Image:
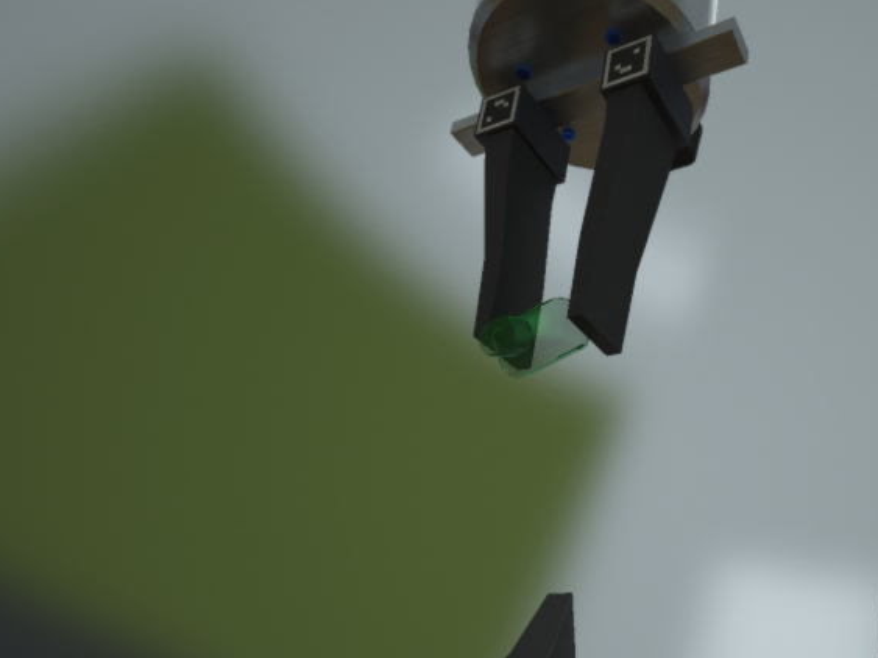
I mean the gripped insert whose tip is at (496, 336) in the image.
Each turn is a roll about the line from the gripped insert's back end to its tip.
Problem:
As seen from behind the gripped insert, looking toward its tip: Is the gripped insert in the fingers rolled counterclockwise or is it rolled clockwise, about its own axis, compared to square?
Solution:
clockwise

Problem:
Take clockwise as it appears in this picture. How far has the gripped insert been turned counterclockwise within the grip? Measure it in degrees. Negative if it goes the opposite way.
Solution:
14

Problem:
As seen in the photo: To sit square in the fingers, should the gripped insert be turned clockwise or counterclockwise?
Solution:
clockwise
